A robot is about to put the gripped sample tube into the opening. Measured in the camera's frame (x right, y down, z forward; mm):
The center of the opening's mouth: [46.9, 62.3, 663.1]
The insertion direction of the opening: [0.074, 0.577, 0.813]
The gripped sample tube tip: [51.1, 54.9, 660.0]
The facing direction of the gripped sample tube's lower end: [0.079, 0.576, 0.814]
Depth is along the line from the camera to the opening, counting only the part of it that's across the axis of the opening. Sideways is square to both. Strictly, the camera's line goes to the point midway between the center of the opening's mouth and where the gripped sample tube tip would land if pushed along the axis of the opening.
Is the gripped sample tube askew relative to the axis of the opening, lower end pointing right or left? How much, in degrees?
0.3 deg right
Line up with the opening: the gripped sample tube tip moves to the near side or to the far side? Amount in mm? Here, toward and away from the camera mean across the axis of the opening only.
4.3 mm to the near side
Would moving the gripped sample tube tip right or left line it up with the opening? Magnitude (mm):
4.6 mm left
